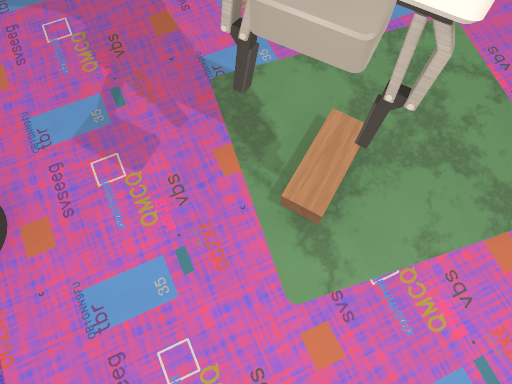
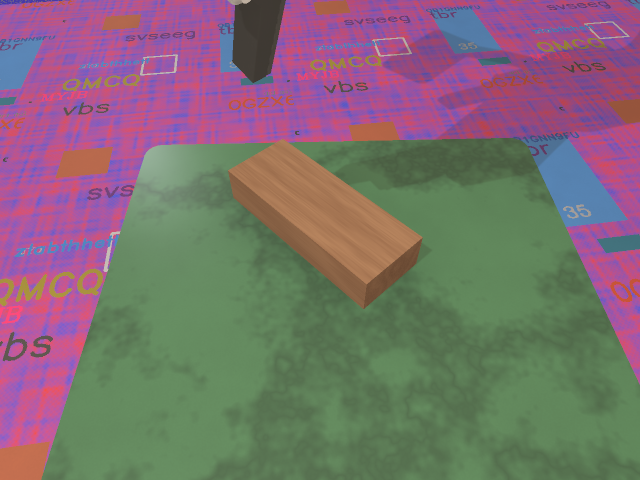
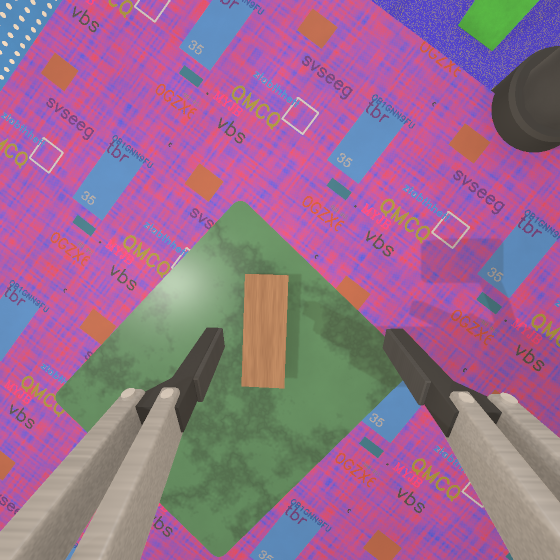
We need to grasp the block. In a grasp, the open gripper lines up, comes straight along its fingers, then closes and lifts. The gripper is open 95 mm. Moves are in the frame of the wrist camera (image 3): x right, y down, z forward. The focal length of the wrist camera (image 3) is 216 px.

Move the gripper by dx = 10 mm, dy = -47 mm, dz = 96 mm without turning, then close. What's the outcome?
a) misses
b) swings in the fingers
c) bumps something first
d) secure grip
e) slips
c

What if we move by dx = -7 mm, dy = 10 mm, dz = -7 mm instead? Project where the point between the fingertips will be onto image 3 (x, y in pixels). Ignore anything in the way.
(291, 358)

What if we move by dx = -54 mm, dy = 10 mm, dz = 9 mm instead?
(216, 349)

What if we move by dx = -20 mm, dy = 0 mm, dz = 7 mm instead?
(270, 335)

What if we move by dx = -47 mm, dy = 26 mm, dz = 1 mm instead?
(224, 380)

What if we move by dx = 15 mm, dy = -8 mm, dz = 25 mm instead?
(319, 317)

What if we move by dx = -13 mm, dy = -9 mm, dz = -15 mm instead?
(280, 327)

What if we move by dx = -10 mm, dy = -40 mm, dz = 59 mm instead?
(284, 274)

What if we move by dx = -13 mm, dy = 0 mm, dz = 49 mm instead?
(281, 321)
